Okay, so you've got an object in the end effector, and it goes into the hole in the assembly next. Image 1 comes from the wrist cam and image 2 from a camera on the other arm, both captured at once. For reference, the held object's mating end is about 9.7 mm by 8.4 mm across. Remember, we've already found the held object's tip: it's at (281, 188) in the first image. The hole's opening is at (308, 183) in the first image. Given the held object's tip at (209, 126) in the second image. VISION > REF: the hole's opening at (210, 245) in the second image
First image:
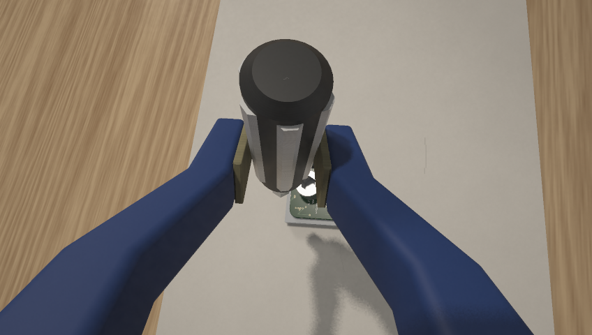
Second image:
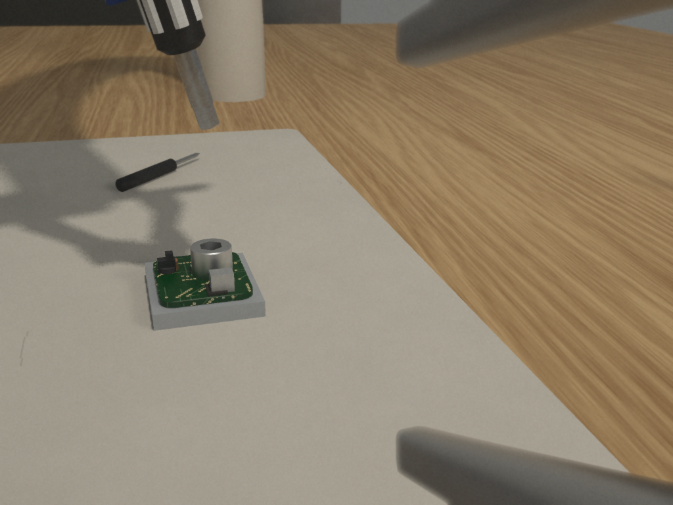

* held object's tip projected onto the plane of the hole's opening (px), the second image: (215, 233)

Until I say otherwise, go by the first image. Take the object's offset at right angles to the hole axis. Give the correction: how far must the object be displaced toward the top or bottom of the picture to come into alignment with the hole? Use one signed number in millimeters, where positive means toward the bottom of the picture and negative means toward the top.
-13.9 mm
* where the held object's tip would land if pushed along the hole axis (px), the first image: (300, 204)
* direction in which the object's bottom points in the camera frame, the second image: [0.23, 0.84, 0.49]

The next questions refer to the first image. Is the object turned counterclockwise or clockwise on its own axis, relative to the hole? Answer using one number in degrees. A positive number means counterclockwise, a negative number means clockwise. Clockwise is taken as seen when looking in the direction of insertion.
3

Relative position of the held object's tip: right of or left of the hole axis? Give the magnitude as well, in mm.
5.4 mm left

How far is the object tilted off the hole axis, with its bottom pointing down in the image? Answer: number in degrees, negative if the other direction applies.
1

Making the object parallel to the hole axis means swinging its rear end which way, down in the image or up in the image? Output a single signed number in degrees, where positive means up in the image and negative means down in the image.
-1

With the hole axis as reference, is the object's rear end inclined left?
no

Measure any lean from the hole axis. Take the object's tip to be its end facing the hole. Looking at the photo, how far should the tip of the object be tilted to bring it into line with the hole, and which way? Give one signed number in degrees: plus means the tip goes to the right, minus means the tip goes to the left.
16°
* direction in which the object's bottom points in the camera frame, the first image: [-0.06, 0.29, 0.95]
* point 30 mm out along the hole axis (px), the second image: (207, 180)
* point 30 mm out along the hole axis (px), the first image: (298, 171)
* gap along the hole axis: 49.5 mm
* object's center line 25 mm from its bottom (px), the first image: (281, 175)
